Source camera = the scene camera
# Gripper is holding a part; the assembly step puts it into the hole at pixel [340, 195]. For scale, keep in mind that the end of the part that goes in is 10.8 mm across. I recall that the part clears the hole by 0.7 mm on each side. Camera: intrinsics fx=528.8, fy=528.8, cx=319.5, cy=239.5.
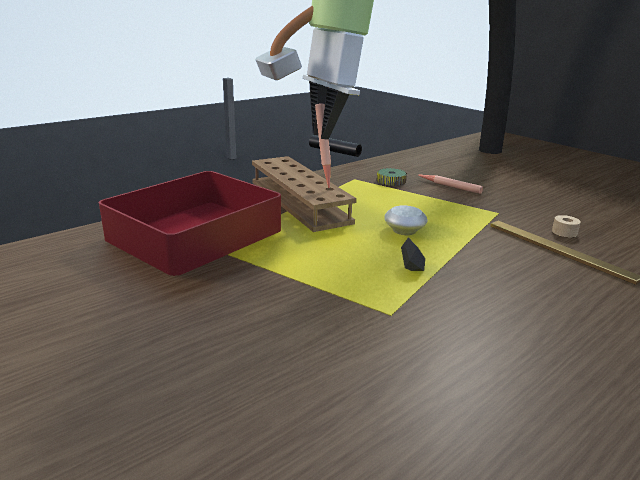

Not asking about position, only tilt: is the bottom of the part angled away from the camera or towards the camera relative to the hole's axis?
towards

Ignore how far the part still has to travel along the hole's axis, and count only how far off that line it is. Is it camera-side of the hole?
No.

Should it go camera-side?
Yes.

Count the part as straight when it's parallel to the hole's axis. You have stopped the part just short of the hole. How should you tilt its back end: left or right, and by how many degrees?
Right, 8.5°

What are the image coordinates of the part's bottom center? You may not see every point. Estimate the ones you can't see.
(329,187)

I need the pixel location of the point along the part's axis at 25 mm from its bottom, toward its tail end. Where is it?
(327,169)

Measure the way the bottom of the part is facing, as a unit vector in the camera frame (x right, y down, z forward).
[0.11, 0.98, 0.14]

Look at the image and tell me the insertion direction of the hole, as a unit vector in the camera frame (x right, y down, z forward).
[-0.03, 0.91, 0.42]

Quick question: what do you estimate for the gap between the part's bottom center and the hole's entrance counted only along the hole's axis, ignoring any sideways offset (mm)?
3.7

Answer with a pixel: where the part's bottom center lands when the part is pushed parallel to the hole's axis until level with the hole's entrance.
(329,190)
